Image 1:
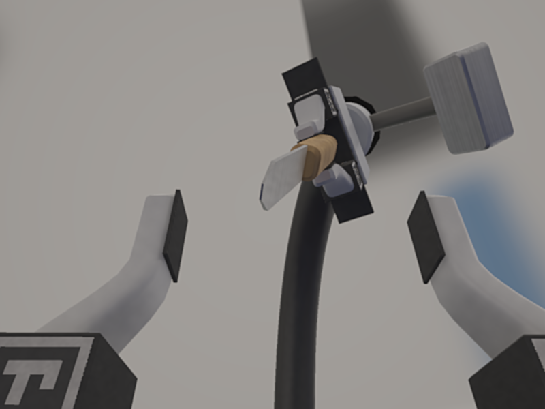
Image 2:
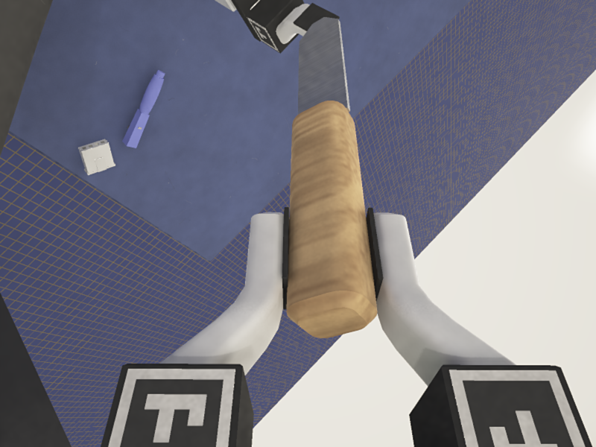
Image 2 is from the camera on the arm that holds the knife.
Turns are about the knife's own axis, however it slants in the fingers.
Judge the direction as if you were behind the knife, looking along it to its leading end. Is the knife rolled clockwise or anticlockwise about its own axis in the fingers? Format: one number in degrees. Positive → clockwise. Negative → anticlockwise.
-32
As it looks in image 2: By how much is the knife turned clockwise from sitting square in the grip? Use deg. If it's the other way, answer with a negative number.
-32
